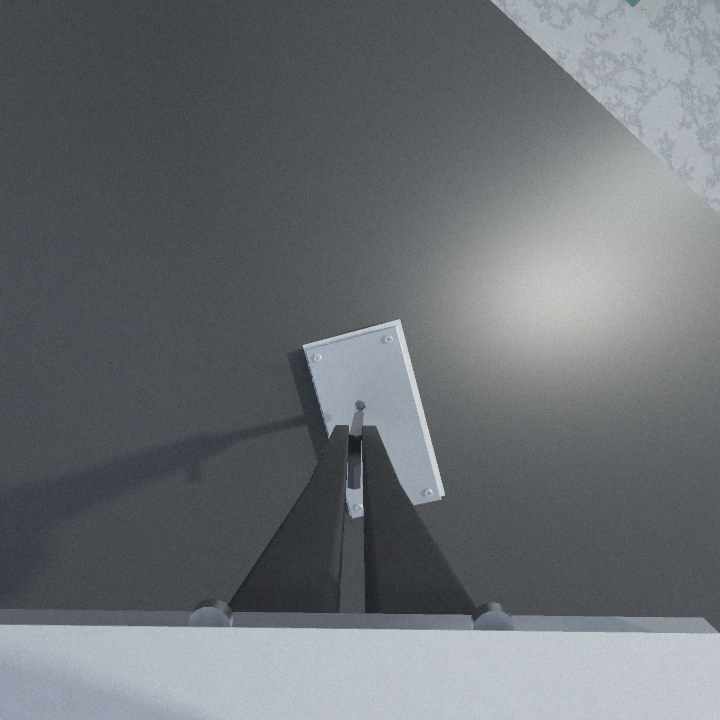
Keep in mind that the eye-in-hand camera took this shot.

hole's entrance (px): [359, 405]
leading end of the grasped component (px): [359, 415]
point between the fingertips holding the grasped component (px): [355, 432]
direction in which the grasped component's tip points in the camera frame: [0.03, -0.05, 1.00]
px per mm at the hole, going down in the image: 2.0
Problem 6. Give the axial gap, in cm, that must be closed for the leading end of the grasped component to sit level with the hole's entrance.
Unclear when looking along the axis: probably 0.00 to 1.60 cm. A look from the side would settle it.
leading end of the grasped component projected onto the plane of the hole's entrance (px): [360, 410]
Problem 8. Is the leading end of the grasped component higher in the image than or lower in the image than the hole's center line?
lower
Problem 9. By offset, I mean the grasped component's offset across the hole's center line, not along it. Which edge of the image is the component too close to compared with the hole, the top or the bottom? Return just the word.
bottom
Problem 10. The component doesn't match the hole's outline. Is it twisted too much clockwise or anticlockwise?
clockwise
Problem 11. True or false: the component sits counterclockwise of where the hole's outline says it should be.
False.
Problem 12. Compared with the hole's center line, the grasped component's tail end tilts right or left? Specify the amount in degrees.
3° right
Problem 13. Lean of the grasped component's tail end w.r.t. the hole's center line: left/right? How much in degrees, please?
3° right
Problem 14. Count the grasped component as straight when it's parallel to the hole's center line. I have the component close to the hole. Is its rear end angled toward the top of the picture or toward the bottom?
Top
